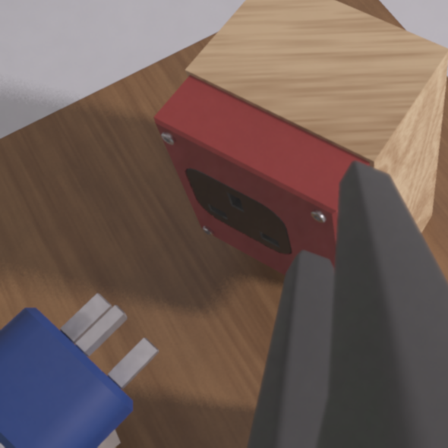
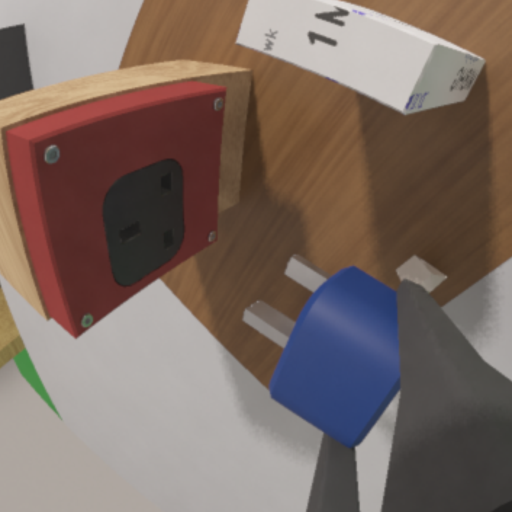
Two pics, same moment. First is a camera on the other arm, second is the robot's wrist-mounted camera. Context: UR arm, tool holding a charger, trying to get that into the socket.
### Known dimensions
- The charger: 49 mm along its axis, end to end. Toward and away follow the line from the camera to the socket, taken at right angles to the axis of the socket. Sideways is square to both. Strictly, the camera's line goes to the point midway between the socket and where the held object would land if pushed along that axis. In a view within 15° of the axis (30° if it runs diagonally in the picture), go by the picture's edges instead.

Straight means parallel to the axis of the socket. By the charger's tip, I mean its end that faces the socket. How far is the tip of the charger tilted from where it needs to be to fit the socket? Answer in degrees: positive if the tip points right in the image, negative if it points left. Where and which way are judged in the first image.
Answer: +8.6°

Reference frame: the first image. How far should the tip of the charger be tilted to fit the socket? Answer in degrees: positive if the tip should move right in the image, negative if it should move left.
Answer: -8.6°

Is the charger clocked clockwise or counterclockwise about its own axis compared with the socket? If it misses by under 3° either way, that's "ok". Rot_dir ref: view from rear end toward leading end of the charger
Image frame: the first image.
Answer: Clockwise

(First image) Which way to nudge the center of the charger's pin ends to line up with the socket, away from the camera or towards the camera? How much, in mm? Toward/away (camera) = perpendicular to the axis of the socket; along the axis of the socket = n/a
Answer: Towards, 10 mm

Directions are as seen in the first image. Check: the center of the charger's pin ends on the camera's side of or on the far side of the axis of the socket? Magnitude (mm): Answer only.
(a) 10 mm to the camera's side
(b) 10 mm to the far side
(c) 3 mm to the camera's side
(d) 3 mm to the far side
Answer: b

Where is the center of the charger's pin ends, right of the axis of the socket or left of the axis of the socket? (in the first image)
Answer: Left

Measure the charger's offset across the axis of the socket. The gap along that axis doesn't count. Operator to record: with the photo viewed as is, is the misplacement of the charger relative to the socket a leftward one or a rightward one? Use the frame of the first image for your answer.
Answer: Leftward

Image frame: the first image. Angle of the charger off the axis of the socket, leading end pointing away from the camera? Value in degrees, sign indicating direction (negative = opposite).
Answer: -4.3
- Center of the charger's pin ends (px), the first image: [125, 316]
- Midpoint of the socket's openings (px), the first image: [239, 212]
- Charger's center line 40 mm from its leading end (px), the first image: [26, 412]
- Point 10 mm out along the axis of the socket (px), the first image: [221, 236]
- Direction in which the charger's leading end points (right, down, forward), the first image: [0.64, -0.67, 0.38]
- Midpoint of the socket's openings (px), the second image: [147, 223]
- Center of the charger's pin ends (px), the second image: [263, 300]
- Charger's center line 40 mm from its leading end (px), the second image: [371, 370]
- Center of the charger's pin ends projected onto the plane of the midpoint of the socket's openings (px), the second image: [161, 248]
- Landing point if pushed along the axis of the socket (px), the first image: [211, 203]

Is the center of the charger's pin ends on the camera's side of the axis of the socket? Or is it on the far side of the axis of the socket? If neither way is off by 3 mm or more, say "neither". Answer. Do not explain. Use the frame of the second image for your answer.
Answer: Far side

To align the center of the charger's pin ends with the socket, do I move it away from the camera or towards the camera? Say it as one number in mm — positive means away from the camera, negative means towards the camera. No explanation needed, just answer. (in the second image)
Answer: -13
